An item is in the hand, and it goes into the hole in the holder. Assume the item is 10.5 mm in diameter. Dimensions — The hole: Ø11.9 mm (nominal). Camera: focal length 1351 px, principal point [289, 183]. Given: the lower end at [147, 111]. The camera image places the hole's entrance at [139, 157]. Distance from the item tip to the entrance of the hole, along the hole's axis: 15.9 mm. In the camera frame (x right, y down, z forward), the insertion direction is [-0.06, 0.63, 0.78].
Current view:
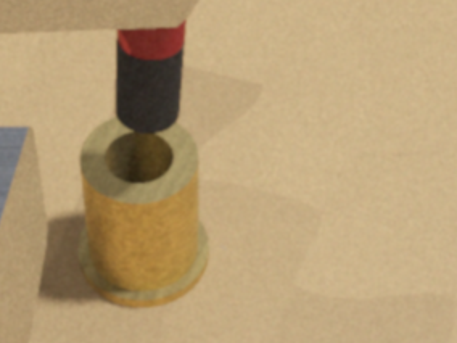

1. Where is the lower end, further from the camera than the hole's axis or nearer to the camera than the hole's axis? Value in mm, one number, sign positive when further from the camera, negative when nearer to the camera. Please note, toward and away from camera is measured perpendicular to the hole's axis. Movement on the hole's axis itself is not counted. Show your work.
Lower end at [147, 111], hole at [139, 157]
Gap along the axis ≈ 15.9 mm
Pushed straight in, it lands at [149, 173]
Its miss has a component of 16.9 px nearer to the camera
Scale that way ≈ 4.47 px/mm
Offset = 16.9 / 4.47 = 3.8 mm
Answer: -3.8
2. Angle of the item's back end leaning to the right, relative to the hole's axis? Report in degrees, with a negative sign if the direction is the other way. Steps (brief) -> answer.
Lower end at [147, 111]
10 mm back along its center line: [149, 67]
If it were straight, that would be at [145, 69]
The difference has a component of 3.8 px to the right
At about 6.41 px/mm, that's 3.8 / 6.41 = 0.6 mm
Its back end leans asin(0.6 / 10) = 3° that way, so its lower end points to the left
Answer: 3
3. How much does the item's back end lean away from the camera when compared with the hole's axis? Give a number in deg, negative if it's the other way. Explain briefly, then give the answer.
Lower end at [147, 111]
10 mm back along its center line: [149, 67]
If it were straight, that would be at [145, 69]
The difference has a component of 1.4 px further from the camera
At about 4.64 px/mm, that's 1.4 / 4.64 = 0.3 mm
Its back end leans asin(0.3 / 10) = 2° that way, so its lower end points nearer to the camera
Answer: 2
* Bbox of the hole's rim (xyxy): [104, 131, 173, 183]
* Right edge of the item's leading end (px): [178, 111]
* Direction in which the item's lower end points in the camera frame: [-0.11, 0.65, 0.75]
